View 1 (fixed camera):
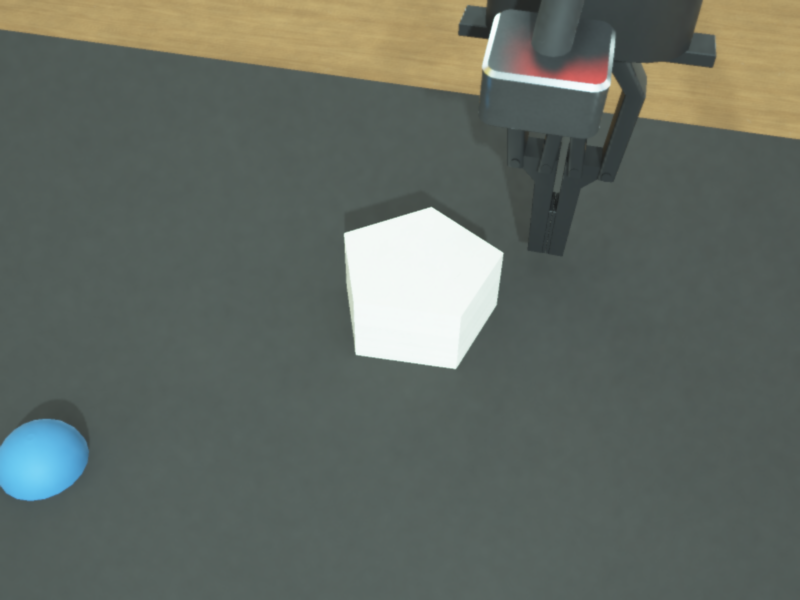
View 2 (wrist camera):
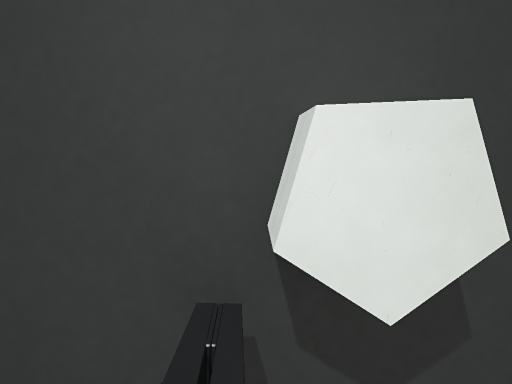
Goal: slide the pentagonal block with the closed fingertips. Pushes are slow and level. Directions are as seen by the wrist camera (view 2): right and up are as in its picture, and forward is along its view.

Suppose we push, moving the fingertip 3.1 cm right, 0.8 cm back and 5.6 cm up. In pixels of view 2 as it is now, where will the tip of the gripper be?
(296, 186)

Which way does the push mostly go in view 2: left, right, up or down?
up

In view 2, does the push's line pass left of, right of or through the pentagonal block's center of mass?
Left of it

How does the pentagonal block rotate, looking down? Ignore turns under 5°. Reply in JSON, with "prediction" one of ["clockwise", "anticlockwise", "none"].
{"prediction": "clockwise"}
